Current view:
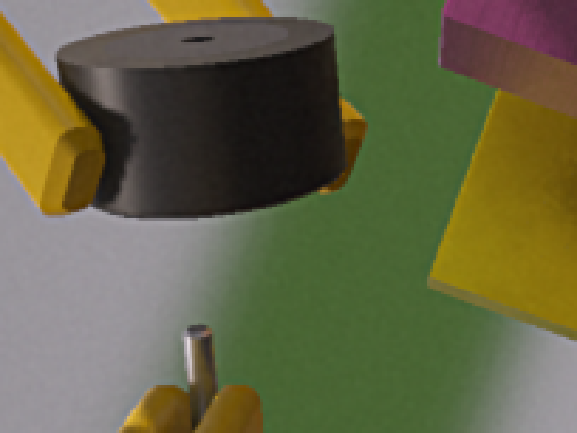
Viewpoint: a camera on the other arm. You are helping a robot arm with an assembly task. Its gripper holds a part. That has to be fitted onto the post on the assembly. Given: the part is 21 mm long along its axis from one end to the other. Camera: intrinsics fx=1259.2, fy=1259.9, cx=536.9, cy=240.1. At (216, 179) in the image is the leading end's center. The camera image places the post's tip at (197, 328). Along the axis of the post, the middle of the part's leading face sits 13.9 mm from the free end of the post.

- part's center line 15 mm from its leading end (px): (203, 79)
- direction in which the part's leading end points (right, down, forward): [0.05, 0.94, 0.33]
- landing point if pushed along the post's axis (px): (224, 268)
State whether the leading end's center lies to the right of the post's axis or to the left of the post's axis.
right
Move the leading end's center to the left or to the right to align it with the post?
left
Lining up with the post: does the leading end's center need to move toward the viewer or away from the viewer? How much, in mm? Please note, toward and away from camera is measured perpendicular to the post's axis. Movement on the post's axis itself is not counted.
23.2 mm toward
